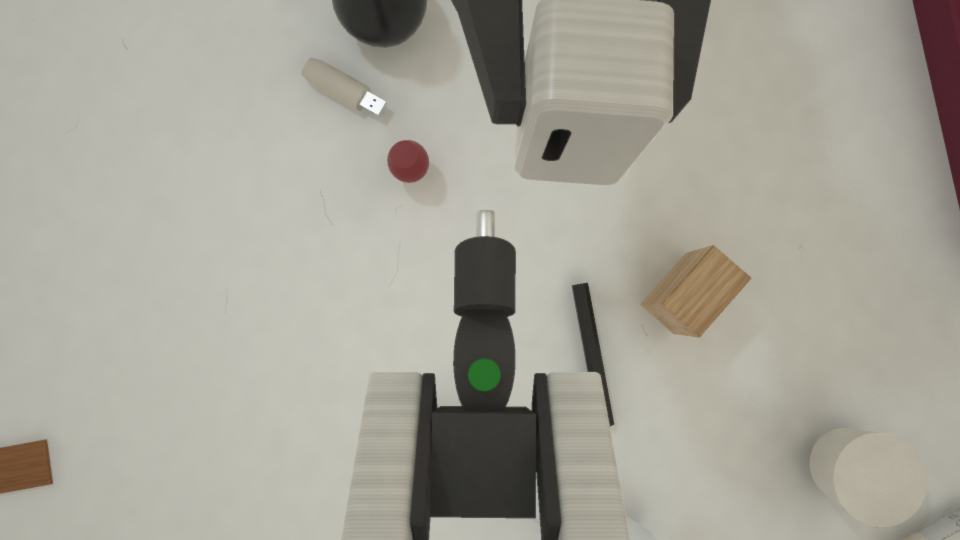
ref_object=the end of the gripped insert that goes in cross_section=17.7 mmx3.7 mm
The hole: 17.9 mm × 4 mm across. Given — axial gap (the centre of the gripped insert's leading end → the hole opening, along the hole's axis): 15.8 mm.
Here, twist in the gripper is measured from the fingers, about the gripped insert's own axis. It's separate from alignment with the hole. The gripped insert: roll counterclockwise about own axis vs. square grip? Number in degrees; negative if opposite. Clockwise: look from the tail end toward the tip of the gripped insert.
0
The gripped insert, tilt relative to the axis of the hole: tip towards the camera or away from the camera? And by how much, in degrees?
1 deg towards
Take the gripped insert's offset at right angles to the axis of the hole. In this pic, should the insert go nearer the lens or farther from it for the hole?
Nearer
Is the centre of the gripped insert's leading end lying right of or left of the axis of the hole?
left
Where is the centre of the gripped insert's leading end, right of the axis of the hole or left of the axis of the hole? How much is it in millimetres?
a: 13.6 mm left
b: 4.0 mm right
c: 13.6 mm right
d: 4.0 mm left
a
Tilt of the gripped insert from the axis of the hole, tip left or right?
left
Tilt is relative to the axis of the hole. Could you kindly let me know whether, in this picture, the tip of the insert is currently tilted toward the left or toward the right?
The tip is tilted toward the left.
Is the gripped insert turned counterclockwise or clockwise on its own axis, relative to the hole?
counterclockwise
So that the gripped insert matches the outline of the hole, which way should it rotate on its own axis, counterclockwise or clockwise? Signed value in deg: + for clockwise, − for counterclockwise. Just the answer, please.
2
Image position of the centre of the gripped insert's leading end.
[485, 220]
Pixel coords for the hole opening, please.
[555, 146]
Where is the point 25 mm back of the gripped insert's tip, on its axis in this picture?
[484, 342]
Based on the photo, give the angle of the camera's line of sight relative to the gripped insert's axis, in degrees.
76
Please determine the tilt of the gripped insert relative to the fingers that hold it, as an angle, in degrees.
39
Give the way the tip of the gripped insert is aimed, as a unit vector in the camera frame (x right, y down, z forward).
[0.01, -0.99, 0.16]
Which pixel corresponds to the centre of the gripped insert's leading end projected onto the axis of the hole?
[552, 220]
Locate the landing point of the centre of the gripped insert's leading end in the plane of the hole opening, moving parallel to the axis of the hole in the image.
[490, 147]
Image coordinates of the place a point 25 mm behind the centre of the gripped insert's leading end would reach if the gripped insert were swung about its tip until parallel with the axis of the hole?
[477, 341]
